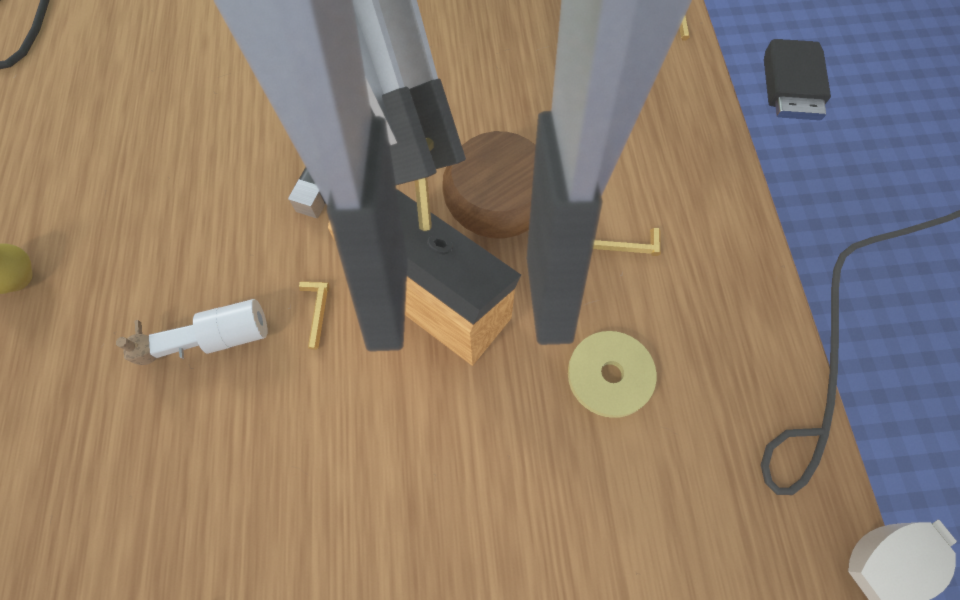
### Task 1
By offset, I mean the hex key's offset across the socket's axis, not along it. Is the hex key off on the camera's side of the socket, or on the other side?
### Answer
the other side
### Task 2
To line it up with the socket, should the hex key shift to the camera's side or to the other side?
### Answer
the camera's side
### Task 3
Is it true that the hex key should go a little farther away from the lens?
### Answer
No
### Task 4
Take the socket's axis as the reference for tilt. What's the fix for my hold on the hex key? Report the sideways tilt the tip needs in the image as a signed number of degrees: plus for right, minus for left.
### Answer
-20°
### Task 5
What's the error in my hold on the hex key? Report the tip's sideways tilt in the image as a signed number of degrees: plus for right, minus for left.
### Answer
20°
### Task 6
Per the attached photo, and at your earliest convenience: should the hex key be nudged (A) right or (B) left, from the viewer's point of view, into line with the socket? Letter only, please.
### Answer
A
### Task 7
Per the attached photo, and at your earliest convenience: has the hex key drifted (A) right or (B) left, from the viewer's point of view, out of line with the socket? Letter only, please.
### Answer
B
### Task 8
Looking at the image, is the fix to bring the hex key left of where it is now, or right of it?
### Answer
The fix is to bring it right.
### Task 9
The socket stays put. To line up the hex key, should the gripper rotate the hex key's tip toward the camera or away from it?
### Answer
Rotate the tip 6° away from the camera.
